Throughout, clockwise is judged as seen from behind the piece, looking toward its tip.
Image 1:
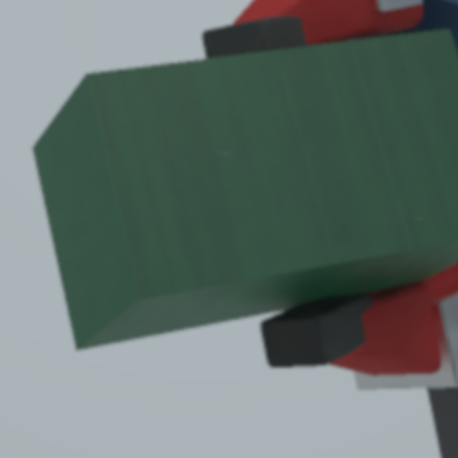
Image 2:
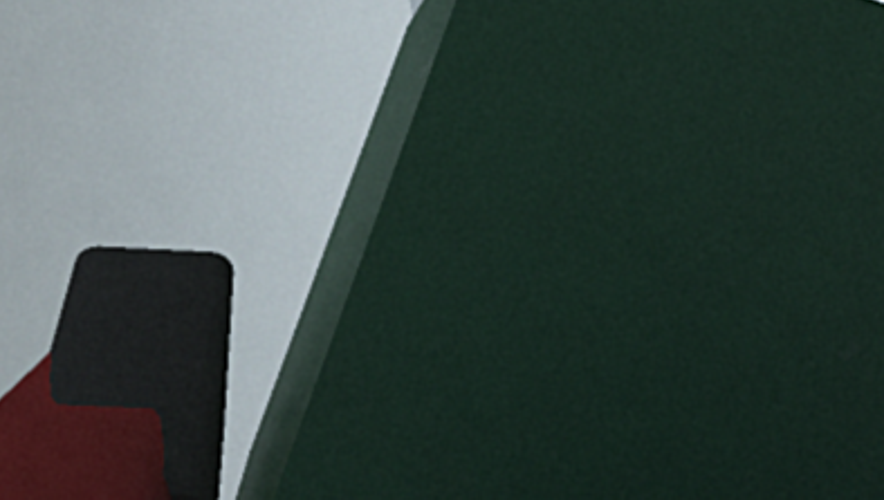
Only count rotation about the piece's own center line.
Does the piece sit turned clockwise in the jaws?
yes
